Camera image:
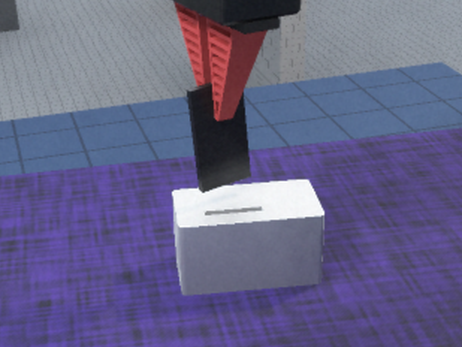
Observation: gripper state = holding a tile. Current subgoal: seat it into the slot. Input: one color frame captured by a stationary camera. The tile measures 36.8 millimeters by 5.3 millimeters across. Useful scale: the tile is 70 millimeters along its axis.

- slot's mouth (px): (233, 210)
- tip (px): (225, 183)
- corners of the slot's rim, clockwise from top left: (204, 210), (261, 205), (262, 210), (205, 215)
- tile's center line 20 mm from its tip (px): (222, 156)
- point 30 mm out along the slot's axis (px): (232, 168)
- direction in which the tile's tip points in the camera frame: [0.13, 0.83, 0.54]
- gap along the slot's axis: 9.7 mm
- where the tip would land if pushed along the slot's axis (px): (225, 196)
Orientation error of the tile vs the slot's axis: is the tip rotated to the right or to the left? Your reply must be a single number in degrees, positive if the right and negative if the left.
4
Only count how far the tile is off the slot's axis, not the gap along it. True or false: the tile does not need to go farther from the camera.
True
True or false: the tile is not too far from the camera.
False
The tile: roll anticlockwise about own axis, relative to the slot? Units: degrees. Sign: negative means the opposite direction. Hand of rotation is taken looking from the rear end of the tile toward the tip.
22
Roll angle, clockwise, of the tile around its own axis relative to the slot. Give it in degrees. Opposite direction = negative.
-22
